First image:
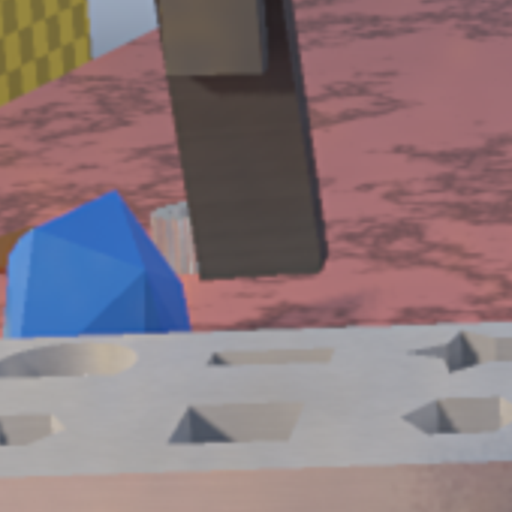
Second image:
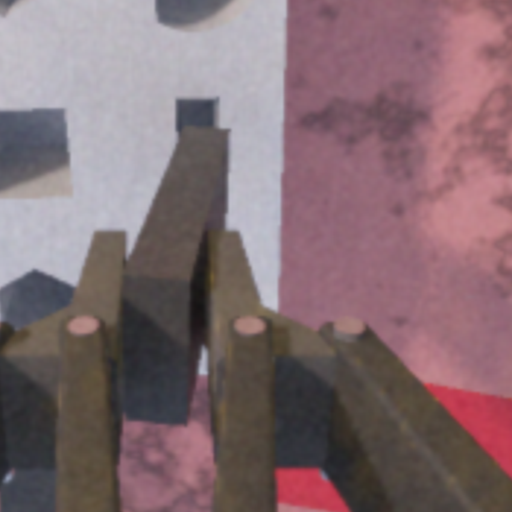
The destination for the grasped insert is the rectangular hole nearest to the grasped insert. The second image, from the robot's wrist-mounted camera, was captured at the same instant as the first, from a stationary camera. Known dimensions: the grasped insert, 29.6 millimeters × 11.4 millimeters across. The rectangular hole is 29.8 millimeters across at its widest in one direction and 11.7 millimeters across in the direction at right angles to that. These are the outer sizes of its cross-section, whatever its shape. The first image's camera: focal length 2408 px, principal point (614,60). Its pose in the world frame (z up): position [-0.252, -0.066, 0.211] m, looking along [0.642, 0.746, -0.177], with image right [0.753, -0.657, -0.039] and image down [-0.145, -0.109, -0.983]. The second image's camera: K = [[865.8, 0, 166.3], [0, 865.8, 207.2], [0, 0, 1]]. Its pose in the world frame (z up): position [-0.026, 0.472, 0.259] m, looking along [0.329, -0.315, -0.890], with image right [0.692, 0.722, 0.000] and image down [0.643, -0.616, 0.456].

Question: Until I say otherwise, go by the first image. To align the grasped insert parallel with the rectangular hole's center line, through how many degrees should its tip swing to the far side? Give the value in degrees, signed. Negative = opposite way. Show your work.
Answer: If it were straight, the grasped insert would be seen about 75° from end-on
It's seen about 67° from end-on
Its rear end leans 75 - 67 = 8° to the near side, so its tip points to the far side
Answer: -8

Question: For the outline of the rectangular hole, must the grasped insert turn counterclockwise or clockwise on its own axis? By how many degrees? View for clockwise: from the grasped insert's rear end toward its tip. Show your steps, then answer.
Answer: Across its tip, its midline runs from (204,272) to (325,263)
Matched to the rectangular hole, that would run from (204,272) to (326,262)
So it's rolled about 2° clockwise
Answer: 2 deg counterclockwise

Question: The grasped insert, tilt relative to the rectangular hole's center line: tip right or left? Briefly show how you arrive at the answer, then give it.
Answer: Tip at (264,267)
30 mm back along its center line: (247,151)
If it were straight, that would be at (256,145)
The difference has a component of 10.1 px left
At about 4.27 px/mm, that's 10.1 / 4.27 = 2.4 mm
Its rear end leans asin(2.4 / 30) = 5° that way, so its tip points right
Answer: Right

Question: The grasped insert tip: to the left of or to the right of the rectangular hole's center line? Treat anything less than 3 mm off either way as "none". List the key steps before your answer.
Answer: Tip at (264,267), rectangular hole at (271,357)
Gap along the axis ≈ 22.0 mm
Pushed straight in, it lands at (270,355)
Its miss has a component of 0.1 px left
Scale that way ≈ 4.19 px/mm
Offset = 0.1 / 4.19 = 0.0 mm
Answer: none

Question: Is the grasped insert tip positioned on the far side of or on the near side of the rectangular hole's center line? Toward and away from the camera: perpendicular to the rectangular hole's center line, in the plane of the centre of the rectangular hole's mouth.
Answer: Far side

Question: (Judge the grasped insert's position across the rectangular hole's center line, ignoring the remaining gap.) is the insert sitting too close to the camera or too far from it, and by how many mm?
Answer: too far from the camera, 1.2 mm

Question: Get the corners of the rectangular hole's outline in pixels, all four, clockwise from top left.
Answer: (213,351), (335,347), (329,362), (205,366)

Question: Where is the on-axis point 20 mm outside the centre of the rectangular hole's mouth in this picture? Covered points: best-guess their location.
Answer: (265,276)

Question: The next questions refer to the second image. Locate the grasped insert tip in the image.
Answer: (205,183)

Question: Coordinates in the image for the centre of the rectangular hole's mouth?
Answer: (198,149)

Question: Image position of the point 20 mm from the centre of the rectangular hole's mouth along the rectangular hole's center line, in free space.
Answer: (200,180)

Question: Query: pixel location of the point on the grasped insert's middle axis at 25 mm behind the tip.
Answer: (193,225)

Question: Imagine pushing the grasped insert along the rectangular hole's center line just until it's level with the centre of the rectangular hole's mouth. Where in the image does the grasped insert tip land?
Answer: (202,148)

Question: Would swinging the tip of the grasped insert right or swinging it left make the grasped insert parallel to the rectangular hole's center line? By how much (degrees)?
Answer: 9 deg left

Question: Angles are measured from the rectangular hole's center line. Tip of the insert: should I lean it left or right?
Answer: Left.
